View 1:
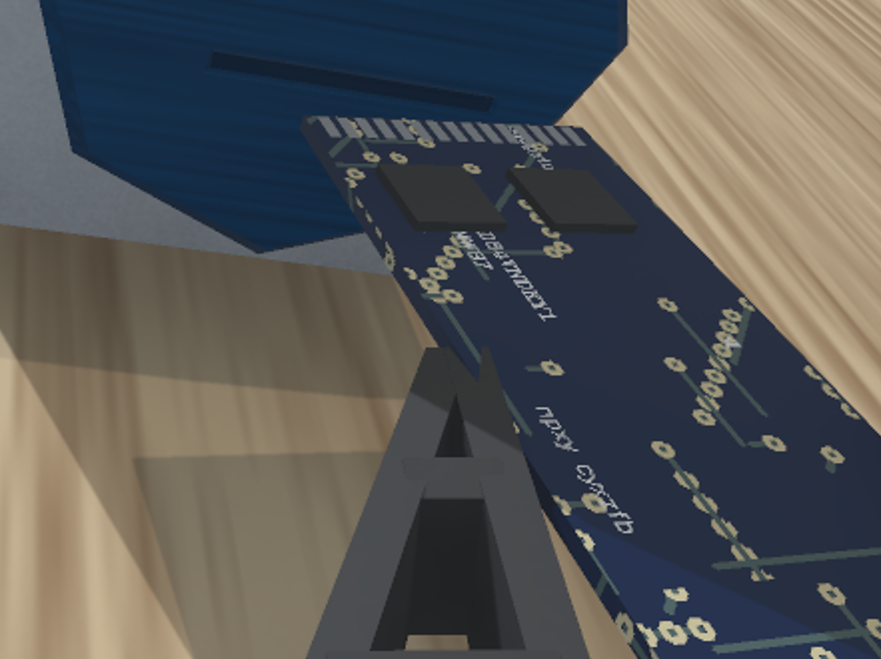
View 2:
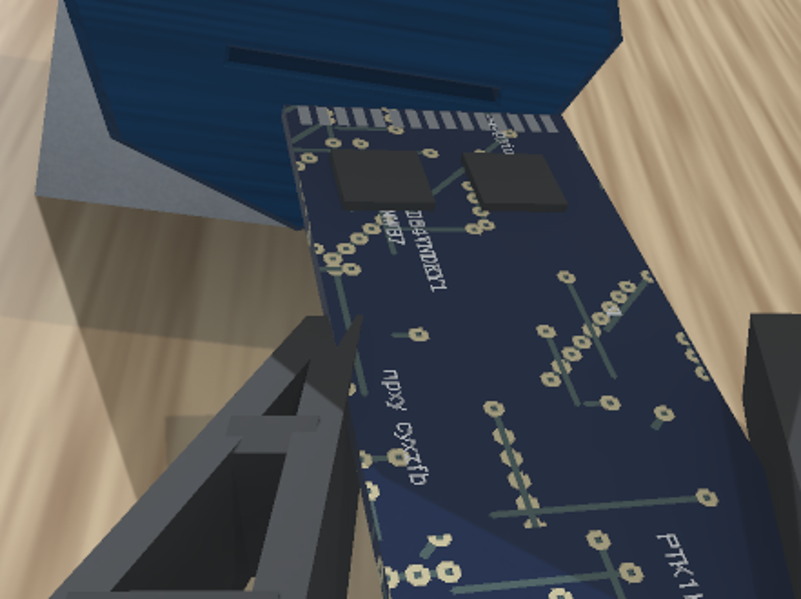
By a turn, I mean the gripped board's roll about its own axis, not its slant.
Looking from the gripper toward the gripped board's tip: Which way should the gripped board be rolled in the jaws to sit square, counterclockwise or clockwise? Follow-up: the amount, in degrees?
13° counterclockwise

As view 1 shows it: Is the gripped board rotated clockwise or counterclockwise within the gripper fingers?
Clockwise
